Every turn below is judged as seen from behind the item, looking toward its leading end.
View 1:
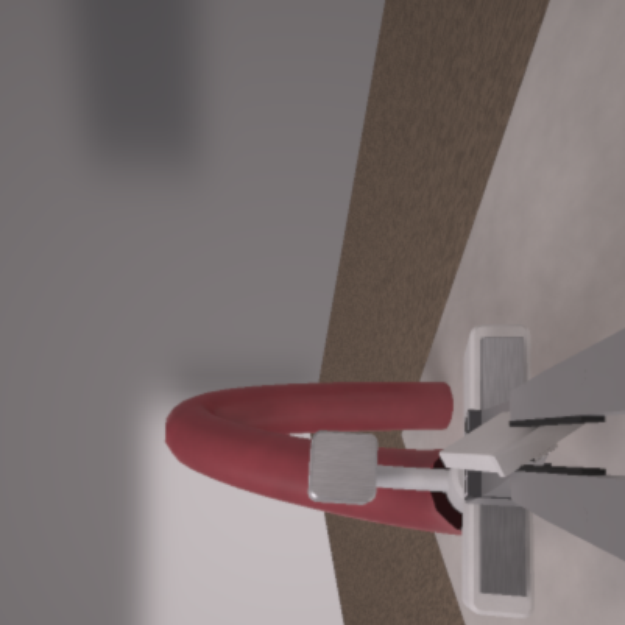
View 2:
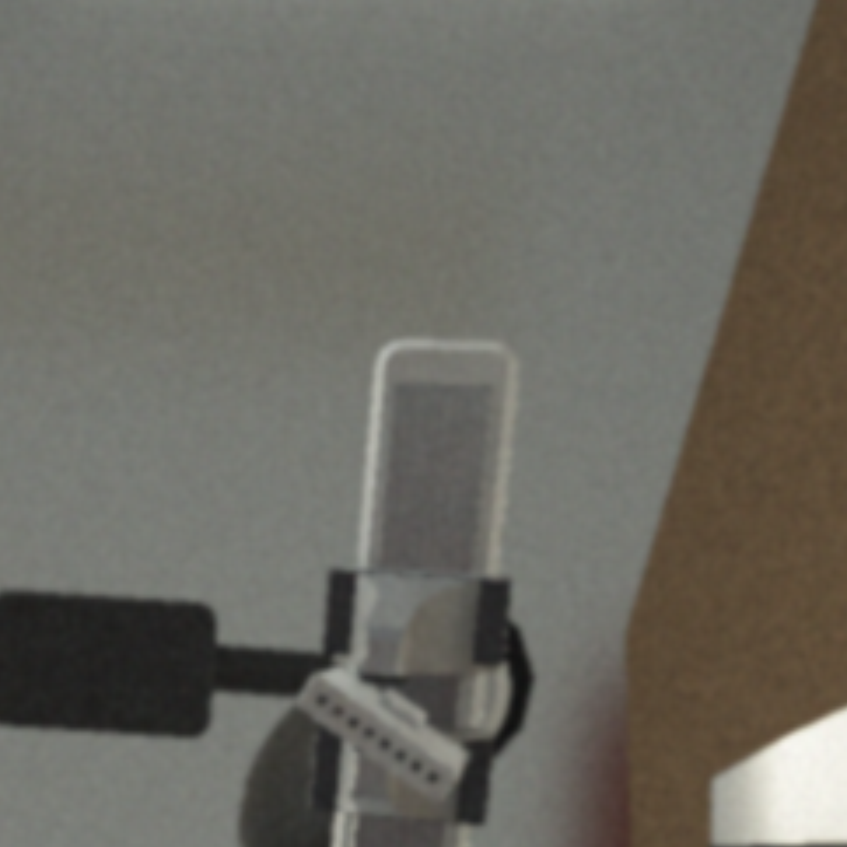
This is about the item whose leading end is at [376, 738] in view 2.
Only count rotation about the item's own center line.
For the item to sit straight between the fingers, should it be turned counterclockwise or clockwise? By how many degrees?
clockwise, 30.0°
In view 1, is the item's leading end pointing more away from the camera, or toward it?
away
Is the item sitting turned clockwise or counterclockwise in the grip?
counterclockwise
